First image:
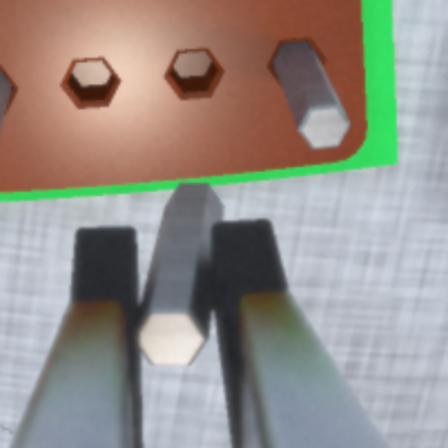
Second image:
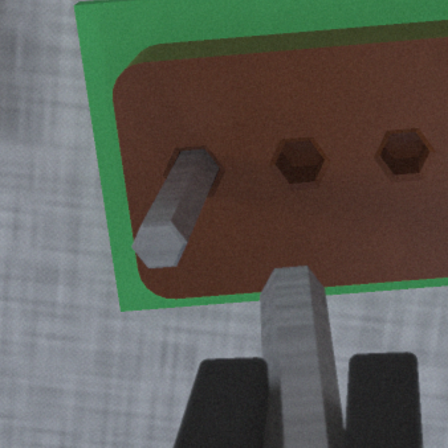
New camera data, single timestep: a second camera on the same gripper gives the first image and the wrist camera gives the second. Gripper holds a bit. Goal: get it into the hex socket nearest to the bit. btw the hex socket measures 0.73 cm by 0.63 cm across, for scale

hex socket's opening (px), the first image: (194, 74)
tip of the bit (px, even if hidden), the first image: (194, 205)
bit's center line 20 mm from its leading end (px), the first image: (182, 274)
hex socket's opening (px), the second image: (299, 164)
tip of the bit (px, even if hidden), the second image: (292, 290)
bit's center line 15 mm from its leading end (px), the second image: (299, 370)
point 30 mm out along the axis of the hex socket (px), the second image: (281, 246)
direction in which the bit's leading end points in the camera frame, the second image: [-0.12, -0.31, 0.94]
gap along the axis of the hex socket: 44.3 mm
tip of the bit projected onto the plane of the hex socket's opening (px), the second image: (315, 156)
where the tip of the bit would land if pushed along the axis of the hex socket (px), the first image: (178, 81)
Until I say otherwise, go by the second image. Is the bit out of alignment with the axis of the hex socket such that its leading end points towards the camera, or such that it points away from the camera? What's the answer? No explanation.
towards
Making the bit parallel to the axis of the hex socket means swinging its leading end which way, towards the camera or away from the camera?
away
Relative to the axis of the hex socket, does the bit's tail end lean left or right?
right
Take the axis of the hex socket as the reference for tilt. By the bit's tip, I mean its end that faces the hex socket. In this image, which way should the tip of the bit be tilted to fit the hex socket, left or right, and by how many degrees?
Right, 7 degrees
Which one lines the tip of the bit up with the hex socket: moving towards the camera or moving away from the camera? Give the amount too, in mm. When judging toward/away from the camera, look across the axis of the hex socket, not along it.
1.6 mm away
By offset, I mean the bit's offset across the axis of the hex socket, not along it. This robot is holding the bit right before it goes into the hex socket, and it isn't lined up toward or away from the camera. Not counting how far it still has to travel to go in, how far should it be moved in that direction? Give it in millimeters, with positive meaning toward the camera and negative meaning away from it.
-1.6 mm
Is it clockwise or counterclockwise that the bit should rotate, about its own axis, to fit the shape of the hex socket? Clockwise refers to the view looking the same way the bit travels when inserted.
counterclockwise
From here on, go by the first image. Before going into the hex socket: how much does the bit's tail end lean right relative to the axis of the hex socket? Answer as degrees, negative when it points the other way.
-6
